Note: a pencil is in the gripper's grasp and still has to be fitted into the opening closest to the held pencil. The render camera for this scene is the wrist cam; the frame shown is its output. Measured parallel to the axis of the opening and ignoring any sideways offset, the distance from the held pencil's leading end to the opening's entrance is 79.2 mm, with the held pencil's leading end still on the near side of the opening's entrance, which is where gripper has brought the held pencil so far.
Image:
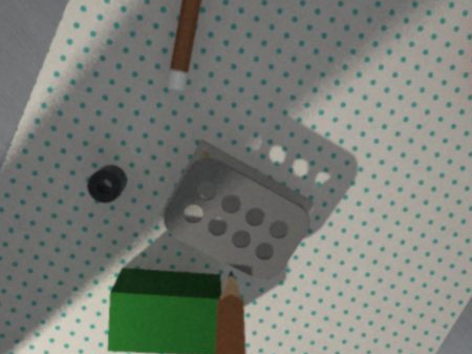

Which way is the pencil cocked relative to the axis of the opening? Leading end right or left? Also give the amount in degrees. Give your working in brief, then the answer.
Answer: Leading end at (231, 271)
30 mm back along its center line: (230, 319)
If it were straight, that would be at (231, 315)
The difference has a component of 0.1 px left
At about 3.16 px/mm, that's 0.1 / 3.16 = 0.0 mm
Its back end leans asin(0.0 / 30) = 0° that way
Answer: 0 degrees
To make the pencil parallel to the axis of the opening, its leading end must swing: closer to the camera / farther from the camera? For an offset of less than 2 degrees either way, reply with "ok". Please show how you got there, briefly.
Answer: Leading end at (231, 271)
30 mm back along its center line: (230, 319)
If it were straight, that would be at (231, 315)
The difference has a component of 4.0 px farther from the camera
At about 2.76 px/mm, that's 4.0 / 2.76 = 1.4 mm
Its back end leans asin(1.4 / 30) = 3° that way, so its leading end points closer to the camera
Answer: farther
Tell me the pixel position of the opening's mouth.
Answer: (231, 204)
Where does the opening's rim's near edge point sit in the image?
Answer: (231, 194)
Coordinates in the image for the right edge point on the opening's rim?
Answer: (241, 204)
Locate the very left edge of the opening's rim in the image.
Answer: (221, 204)
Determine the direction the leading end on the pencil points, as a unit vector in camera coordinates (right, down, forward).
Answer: [-0.02, -0.35, 0.94]
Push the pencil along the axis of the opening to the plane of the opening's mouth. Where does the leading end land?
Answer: (231, 203)
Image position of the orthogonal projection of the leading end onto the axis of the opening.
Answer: (231, 272)
